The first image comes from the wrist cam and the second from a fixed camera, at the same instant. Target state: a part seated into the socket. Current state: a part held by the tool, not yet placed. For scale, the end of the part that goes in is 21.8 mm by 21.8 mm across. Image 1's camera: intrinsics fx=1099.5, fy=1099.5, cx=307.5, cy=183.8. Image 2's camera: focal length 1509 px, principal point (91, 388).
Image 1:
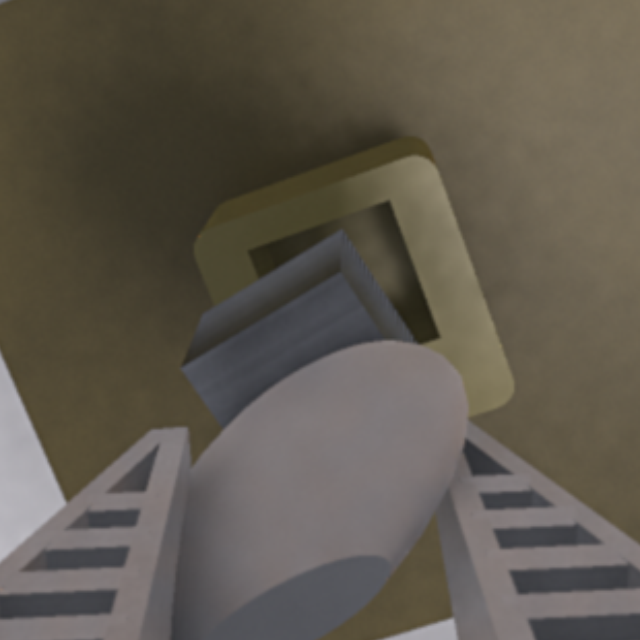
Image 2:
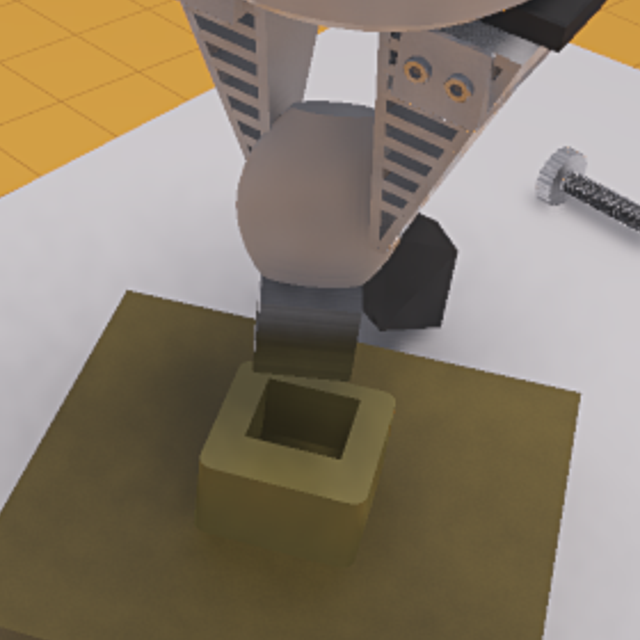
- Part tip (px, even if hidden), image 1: (317, 336)
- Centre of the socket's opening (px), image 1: (344, 294)
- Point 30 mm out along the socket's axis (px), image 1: (338, 363)
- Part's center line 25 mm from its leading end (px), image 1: (309, 414)
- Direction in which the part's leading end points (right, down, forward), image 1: [0.04, -0.21, 0.98]
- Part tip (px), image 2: (301, 347)
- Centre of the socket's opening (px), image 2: (303, 417)
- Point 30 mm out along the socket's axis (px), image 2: (319, 316)
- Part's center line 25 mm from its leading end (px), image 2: (314, 259)
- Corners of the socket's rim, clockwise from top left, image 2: (268, 378), (360, 399), (340, 460), (244, 436)
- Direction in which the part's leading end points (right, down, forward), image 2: [-0.02, 0.75, 0.67]
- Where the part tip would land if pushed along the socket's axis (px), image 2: (292, 412)
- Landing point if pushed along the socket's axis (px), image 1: (323, 294)
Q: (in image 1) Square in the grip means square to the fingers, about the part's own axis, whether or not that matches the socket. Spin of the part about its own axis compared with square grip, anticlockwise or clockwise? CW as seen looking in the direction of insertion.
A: Anticlockwise
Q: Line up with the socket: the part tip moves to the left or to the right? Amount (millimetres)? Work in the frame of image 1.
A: 3.1 mm right
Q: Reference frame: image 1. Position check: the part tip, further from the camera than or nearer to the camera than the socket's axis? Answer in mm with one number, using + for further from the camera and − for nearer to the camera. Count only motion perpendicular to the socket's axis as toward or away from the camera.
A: 0.4
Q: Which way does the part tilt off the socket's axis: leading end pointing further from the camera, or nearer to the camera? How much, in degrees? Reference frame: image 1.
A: 1° nearer
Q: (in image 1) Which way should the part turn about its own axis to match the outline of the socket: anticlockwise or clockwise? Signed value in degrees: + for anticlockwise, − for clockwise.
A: -12
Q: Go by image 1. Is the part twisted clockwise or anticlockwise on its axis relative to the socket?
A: Anticlockwise
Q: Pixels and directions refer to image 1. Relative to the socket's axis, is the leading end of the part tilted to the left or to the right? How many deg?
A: 1° left
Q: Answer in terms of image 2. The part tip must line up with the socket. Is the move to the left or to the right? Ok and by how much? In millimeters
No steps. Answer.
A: 2.8 mm right
